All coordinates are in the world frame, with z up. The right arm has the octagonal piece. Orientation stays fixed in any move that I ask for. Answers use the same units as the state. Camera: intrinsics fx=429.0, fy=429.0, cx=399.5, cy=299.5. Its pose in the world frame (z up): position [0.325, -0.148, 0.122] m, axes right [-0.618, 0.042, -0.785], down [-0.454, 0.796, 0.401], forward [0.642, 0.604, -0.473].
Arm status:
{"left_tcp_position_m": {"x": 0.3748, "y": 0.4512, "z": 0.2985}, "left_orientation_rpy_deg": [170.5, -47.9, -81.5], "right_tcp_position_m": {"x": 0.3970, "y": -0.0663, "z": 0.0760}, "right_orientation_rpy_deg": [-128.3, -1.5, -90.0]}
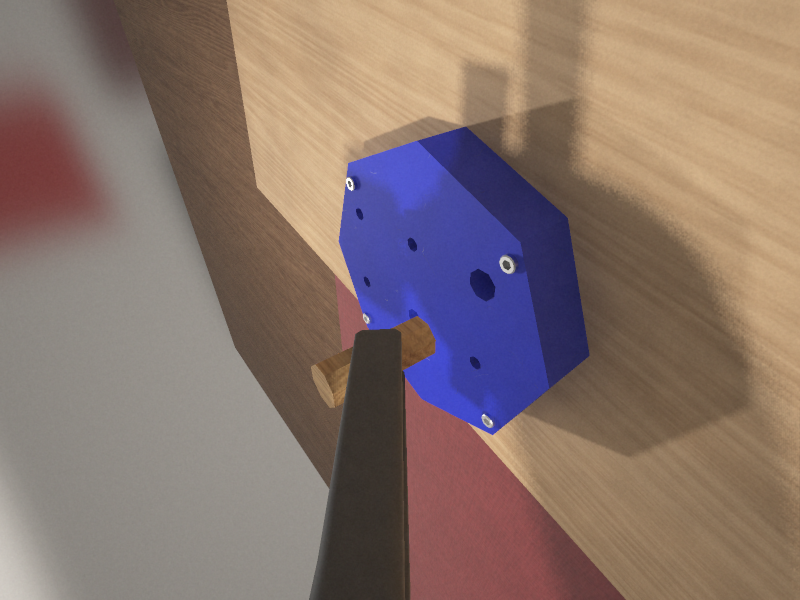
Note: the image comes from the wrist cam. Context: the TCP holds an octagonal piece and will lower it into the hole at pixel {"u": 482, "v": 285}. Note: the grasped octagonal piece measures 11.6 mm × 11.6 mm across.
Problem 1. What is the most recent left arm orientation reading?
[170.5, -47.9, -81.5]

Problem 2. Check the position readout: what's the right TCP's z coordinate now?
0.0760 m

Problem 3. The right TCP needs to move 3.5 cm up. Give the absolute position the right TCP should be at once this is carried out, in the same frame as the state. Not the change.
{"x": 0.3970, "y": -0.0663, "z": 0.1110}

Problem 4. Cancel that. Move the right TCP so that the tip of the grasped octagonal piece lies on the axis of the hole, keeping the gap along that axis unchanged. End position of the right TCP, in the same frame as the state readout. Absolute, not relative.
{"x": 0.4094, "y": -0.0593, "z": 0.0760}
